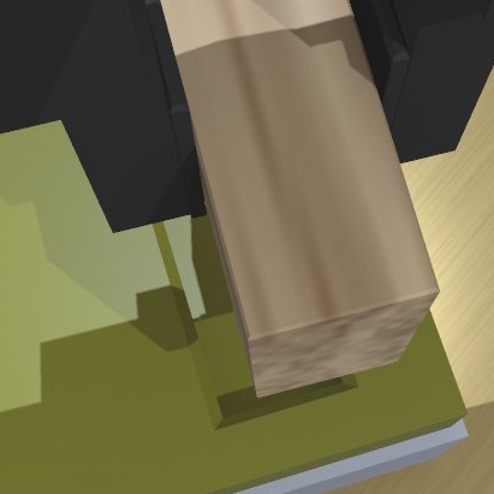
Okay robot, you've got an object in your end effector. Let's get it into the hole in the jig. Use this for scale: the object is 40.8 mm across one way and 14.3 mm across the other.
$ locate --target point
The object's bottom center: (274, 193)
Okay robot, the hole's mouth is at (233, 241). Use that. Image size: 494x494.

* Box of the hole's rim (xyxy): [130, 81, 343, 416]
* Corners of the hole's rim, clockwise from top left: (130, 112), (243, 81), (343, 379), (222, 416)
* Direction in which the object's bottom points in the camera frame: [0.02, 0.16, 0.99]
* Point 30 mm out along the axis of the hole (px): (217, 86)
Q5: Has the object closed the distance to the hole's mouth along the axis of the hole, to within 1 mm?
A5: No
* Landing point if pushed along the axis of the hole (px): (273, 257)
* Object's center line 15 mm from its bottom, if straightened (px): (276, 102)
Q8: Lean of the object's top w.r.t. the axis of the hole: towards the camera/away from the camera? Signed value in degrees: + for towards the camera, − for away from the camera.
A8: 1
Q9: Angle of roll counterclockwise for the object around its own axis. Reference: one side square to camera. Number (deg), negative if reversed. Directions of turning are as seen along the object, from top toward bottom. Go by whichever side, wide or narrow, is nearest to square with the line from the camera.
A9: 14
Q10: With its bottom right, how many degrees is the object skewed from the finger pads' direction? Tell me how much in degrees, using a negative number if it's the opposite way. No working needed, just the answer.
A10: 1
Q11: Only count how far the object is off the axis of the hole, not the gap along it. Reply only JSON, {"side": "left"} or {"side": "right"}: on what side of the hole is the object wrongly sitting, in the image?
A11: {"side": "right"}
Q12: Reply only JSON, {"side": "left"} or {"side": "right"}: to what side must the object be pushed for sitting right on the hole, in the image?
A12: {"side": "left"}
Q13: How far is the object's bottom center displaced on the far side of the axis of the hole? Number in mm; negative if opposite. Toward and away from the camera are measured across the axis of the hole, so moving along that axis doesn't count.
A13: -2.4
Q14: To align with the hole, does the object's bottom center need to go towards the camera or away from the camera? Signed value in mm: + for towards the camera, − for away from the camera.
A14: -2.4
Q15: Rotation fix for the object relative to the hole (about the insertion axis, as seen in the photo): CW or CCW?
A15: CCW
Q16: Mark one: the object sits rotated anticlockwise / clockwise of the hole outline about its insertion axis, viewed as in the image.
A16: clockwise
